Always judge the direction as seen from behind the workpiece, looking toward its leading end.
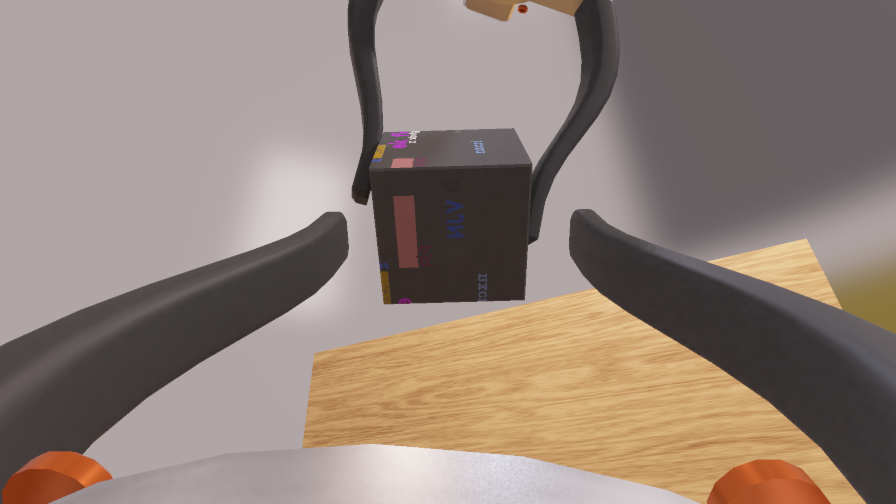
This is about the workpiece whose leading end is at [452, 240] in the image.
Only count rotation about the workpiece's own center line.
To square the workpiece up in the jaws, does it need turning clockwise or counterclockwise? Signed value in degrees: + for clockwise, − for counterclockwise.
-18
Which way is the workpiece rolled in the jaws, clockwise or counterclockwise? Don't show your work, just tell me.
clockwise
